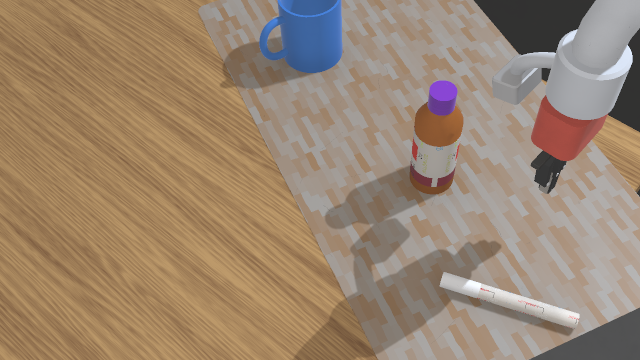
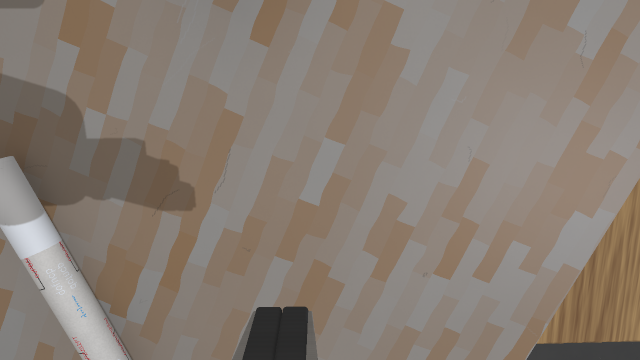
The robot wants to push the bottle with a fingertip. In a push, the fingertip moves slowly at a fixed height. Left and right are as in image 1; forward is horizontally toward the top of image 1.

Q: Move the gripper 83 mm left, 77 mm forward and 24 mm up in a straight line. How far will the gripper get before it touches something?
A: About 98 mm
